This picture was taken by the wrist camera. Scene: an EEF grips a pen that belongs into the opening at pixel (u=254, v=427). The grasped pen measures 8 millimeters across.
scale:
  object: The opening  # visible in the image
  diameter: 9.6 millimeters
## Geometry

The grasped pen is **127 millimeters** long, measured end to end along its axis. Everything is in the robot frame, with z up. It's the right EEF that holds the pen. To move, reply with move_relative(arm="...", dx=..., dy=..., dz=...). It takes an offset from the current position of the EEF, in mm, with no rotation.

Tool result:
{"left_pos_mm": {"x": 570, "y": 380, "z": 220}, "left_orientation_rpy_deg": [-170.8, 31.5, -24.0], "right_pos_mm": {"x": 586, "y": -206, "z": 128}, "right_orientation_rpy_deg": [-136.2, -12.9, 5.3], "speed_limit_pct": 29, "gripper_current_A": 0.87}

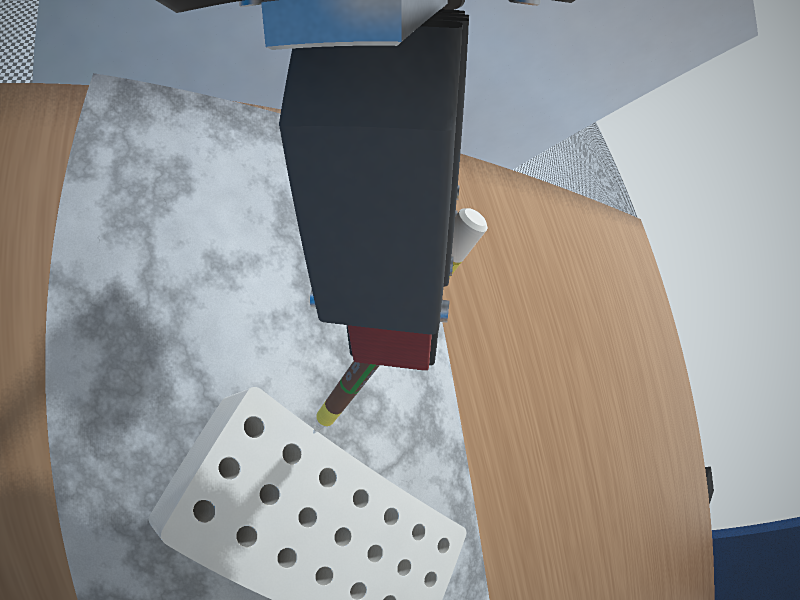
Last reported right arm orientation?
[-136.2, -12.9, 5.3]
